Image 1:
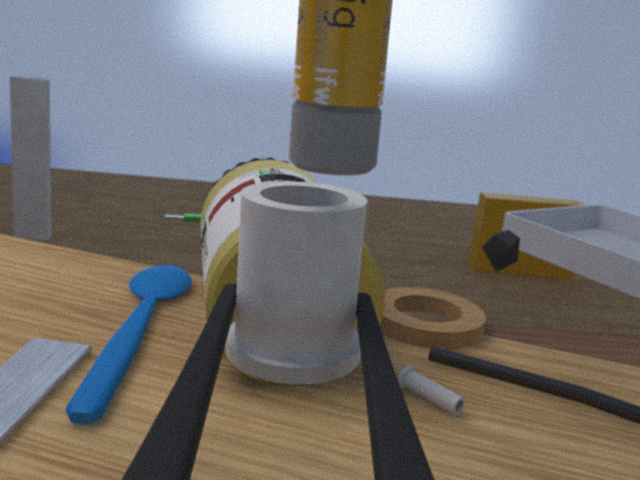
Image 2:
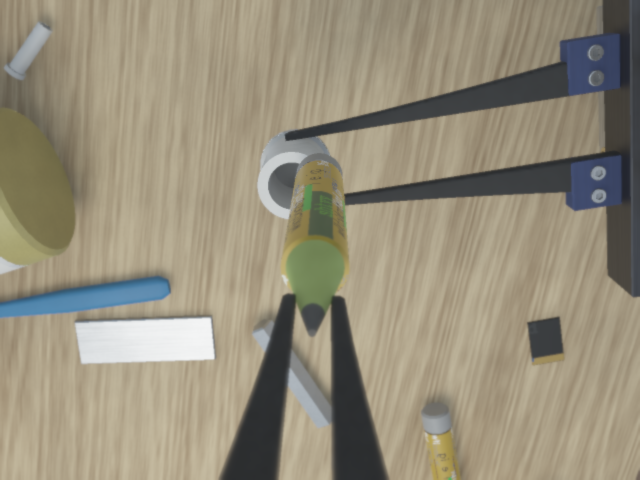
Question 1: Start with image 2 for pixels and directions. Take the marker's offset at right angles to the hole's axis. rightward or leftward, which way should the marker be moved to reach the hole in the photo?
leftward
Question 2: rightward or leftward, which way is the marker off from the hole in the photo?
rightward
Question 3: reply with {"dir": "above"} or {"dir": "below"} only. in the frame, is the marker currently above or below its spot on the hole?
{"dir": "above"}
